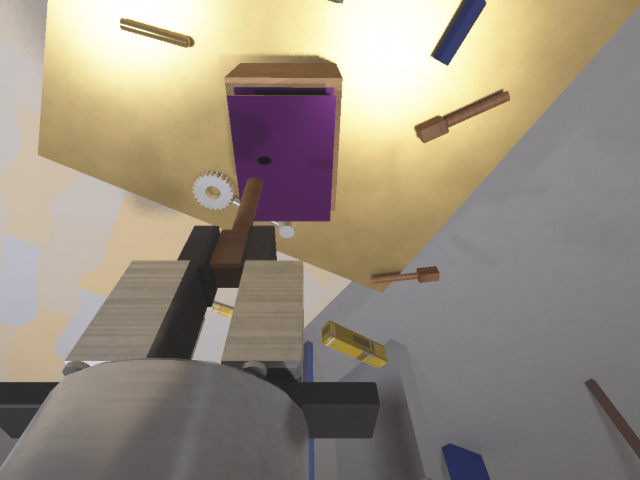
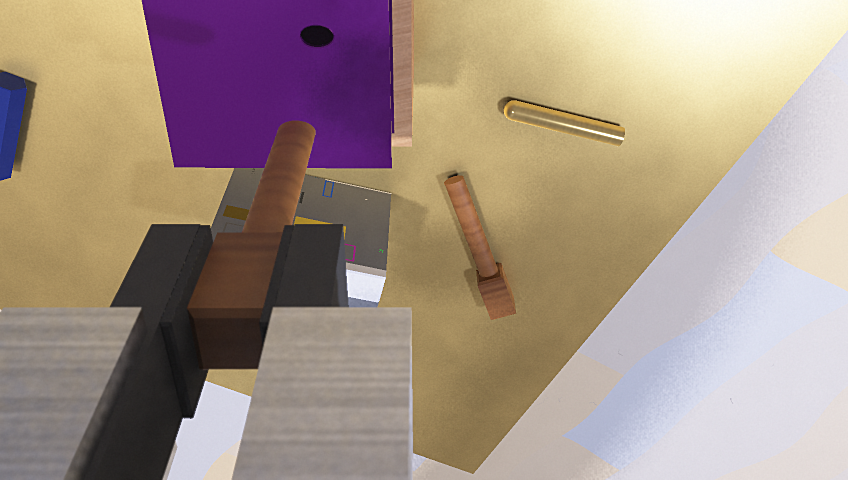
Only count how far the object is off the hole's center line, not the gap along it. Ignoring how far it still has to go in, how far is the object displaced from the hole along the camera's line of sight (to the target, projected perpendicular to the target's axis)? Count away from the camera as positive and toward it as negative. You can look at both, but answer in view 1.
-5.5 mm
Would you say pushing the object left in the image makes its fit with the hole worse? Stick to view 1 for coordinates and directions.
Yes
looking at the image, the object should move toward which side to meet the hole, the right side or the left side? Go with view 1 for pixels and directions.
the right side
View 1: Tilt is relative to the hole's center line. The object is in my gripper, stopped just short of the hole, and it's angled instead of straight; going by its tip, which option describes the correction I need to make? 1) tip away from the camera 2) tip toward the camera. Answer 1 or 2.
1
